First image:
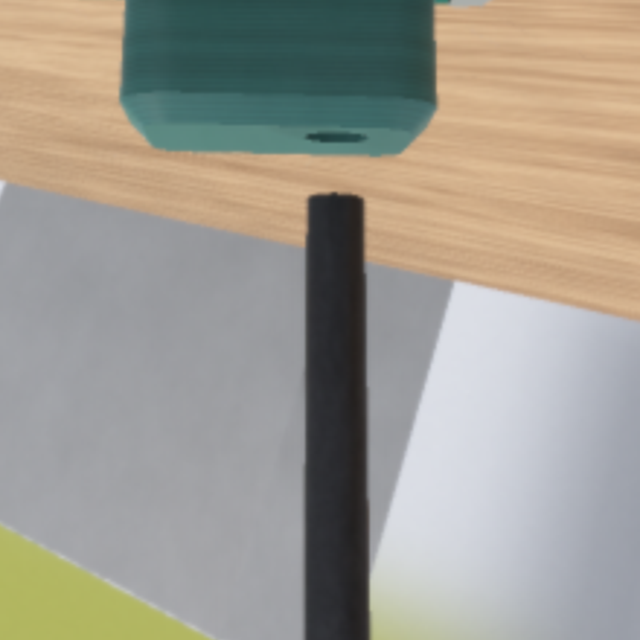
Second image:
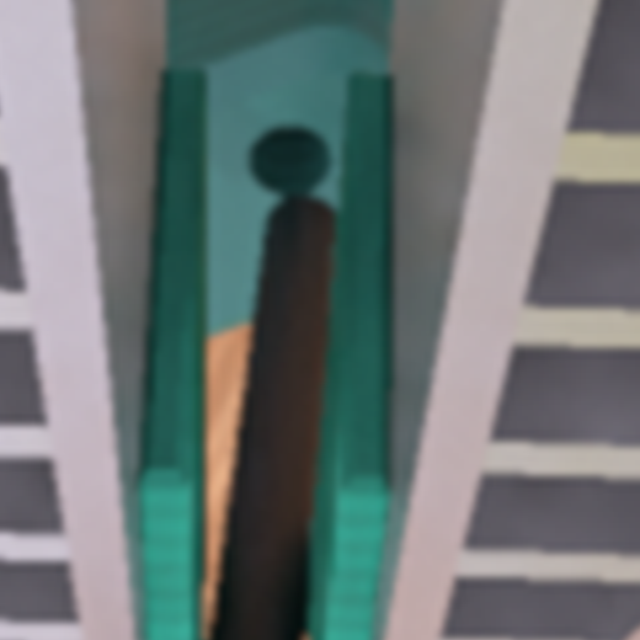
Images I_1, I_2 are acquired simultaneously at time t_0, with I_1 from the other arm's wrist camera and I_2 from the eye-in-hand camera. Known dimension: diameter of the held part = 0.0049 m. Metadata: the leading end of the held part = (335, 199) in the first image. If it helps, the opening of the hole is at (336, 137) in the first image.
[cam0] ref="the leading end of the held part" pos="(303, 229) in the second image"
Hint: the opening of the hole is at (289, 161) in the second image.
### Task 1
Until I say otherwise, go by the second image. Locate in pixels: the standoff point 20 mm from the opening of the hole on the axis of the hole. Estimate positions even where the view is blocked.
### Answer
(285, 343)
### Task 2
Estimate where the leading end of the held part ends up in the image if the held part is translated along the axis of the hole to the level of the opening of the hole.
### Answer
(303, 188)
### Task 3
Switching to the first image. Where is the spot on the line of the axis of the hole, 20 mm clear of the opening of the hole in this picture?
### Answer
(336, 397)
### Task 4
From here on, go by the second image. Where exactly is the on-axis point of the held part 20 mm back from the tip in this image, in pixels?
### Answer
(285, 391)
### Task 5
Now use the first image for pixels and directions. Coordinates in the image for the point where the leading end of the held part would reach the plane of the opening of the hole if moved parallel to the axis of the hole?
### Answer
(335, 142)
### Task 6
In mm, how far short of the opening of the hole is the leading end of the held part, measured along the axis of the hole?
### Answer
4.8 mm
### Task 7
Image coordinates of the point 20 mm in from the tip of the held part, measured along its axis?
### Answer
(336, 462)
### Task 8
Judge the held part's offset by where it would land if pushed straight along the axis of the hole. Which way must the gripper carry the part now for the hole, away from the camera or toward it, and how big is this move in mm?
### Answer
Toward the camera, 2.2 mm.
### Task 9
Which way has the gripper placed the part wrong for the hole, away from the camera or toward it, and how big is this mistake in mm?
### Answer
Away from the camera, 2.2 mm.
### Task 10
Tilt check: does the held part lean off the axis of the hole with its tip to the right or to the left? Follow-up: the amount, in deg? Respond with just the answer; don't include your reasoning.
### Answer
0°
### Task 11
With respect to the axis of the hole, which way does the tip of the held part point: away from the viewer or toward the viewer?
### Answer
Away
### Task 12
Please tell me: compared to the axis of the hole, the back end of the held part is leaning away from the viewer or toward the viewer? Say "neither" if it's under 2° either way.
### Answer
Toward
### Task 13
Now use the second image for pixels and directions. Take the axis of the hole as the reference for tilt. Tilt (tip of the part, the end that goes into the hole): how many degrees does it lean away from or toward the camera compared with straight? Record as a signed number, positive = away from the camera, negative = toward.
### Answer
6°
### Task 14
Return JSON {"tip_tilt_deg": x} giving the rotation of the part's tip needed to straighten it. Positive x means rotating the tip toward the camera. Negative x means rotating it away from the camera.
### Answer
{"tip_tilt_deg": 6}
